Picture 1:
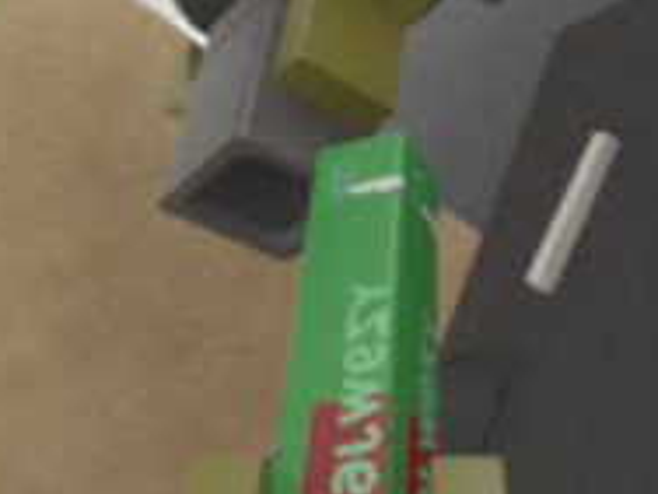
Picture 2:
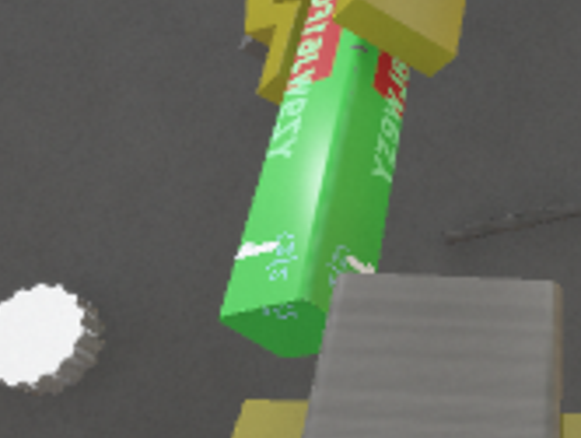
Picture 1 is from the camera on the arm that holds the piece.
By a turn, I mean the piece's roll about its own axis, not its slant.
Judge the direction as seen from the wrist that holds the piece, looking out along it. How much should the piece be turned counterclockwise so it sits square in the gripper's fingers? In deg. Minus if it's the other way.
-22
